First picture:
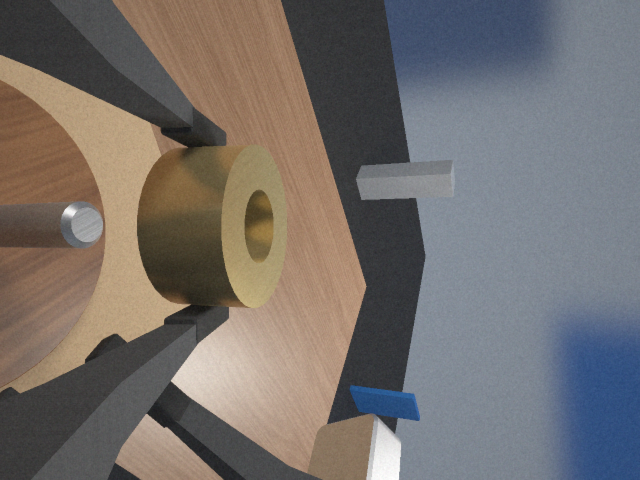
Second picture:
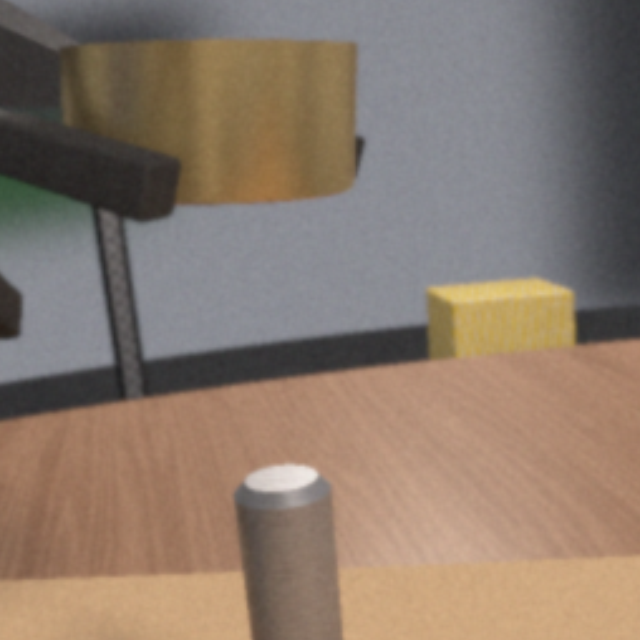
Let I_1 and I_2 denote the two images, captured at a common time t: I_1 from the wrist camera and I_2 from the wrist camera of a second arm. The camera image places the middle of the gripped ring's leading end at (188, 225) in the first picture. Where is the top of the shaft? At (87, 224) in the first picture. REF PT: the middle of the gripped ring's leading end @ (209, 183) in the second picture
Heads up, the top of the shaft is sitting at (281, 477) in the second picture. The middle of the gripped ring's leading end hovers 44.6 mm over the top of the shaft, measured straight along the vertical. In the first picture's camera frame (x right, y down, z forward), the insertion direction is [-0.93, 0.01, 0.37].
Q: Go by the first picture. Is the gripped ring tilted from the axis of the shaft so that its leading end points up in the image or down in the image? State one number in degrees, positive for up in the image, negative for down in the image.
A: 1
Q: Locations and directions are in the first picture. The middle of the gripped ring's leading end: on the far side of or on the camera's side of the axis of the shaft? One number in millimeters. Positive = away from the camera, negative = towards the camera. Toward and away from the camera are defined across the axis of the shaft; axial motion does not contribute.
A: -6.1
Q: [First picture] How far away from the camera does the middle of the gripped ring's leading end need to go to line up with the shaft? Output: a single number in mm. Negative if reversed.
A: 6.1
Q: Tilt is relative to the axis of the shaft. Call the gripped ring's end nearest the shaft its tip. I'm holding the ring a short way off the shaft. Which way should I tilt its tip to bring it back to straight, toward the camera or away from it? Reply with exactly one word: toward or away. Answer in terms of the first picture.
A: away
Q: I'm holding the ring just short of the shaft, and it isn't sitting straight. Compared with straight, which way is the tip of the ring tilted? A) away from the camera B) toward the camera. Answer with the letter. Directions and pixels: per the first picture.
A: B
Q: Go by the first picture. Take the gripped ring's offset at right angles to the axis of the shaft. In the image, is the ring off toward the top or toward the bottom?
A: Bottom
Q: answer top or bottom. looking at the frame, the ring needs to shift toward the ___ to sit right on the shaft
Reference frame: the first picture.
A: top
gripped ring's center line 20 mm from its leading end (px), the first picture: (258, 226)
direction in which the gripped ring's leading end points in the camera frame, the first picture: [-0.97, -0.01, 0.24]
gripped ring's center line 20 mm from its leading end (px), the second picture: (208, 44)
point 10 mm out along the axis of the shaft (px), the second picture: (274, 414)
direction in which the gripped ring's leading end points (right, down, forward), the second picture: [0.00, 0.87, 0.50]
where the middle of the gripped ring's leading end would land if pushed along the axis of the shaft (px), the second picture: (244, 475)
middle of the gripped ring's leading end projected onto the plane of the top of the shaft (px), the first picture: (69, 227)
